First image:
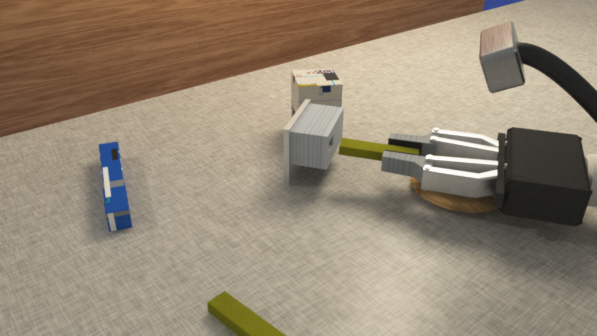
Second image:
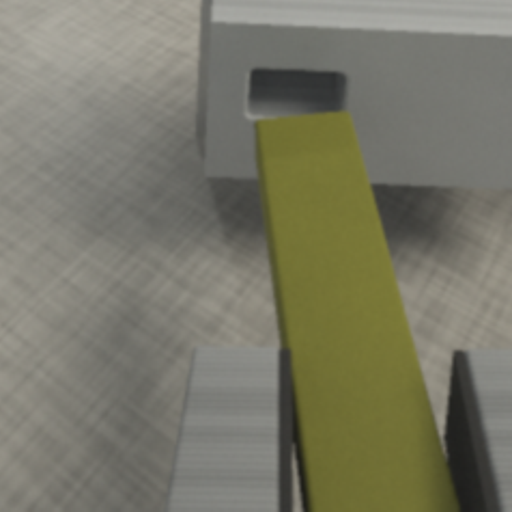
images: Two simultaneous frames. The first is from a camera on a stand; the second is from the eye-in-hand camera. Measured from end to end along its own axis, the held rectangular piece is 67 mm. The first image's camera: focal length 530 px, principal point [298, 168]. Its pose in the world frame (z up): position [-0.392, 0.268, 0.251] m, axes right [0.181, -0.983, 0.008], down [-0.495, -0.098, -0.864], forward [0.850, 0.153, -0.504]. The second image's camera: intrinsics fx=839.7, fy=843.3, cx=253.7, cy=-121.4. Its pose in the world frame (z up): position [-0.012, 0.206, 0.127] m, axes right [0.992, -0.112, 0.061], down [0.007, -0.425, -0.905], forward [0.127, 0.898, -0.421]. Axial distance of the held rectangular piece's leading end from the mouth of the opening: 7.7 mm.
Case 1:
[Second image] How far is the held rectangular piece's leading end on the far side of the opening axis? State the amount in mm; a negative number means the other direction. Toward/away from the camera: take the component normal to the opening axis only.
1.3

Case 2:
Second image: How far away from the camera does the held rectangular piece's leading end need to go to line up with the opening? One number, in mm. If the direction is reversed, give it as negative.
-1.3

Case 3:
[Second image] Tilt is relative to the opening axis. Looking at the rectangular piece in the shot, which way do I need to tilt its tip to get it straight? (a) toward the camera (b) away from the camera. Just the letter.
b

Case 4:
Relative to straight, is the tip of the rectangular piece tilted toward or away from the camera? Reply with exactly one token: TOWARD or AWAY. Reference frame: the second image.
TOWARD

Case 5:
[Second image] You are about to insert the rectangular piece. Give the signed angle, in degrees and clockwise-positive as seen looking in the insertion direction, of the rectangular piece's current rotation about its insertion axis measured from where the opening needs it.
-5°
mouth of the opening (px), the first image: [331, 143]
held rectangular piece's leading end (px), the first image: [340, 145]
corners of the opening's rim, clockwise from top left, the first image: [333, 134], [333, 144], [328, 152], [329, 142]
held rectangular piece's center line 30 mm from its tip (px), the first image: [374, 151]
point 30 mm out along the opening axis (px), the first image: [365, 148]
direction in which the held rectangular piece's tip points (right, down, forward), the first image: [-0.98, -0.15, 0.13]
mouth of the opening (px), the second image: [296, 96]
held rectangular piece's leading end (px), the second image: [302, 136]
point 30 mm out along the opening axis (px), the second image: [308, 248]
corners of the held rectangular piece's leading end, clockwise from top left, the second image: [254, 119], [350, 110], [348, 152], [255, 160]
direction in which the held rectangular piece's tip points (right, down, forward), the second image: [-0.10, -0.48, 0.87]
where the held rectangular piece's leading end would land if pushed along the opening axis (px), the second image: [299, 102]
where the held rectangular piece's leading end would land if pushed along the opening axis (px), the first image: [331, 144]

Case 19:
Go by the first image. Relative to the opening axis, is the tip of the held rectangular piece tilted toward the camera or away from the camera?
toward

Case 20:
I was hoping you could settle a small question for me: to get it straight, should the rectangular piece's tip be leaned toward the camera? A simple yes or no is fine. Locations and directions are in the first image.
No

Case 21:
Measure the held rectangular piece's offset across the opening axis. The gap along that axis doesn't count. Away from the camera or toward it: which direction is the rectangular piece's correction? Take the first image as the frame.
Toward the camera.
